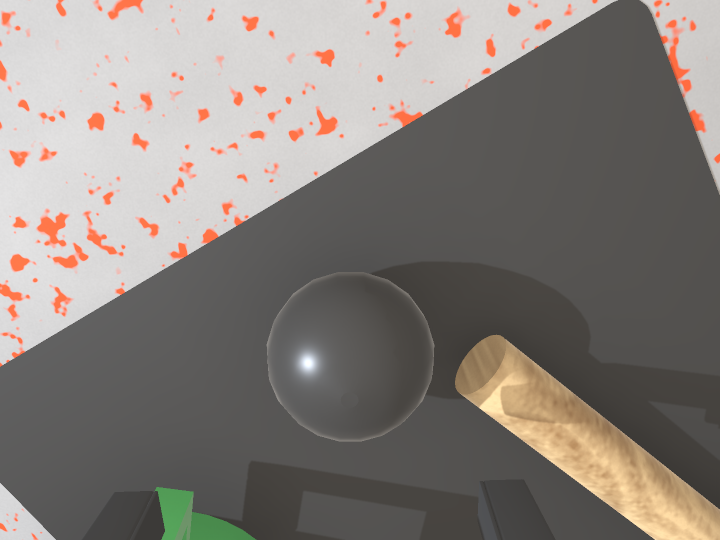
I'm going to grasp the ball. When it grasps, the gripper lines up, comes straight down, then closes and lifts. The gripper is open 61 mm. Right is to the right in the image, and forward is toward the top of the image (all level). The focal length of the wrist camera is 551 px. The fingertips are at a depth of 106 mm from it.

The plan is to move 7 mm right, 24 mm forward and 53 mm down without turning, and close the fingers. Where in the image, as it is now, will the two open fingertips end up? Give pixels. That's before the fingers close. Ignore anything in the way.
(244, 293) and (470, 286)

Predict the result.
A finger catches its edge, and pushes it aside.
